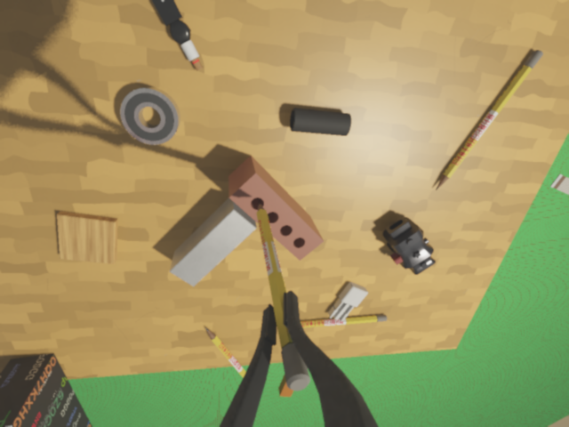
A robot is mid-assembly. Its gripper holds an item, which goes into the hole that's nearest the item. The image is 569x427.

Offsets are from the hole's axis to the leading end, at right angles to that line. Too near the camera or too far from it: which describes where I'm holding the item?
Too near the camera.
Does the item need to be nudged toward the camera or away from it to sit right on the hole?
Away from it
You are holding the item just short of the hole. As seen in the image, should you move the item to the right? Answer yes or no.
No
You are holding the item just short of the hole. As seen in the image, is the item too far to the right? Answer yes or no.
Yes
